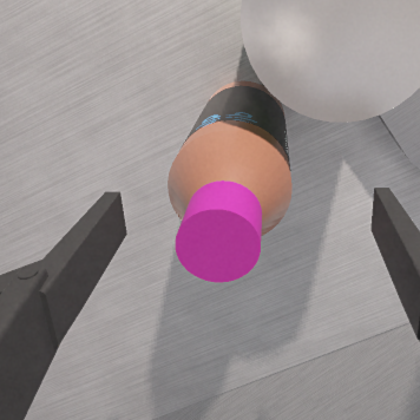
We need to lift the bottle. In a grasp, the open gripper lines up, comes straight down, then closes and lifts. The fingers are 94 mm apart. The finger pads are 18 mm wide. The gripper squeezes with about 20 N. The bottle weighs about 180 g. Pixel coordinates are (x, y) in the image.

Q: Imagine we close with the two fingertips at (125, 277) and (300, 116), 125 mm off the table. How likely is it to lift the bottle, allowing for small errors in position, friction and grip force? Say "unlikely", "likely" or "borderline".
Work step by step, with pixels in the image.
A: Way in: clear.
The fingers overlap it by 21 mm from their tips.
Width at the pads: 27 mm
Once gripped, the pads press on it head-on.
Weight: about 180 g
Center of mass: (237, 155), 8 mm horizontally from the middle of where it's gripped
The pads can hold that.
Answer: likely
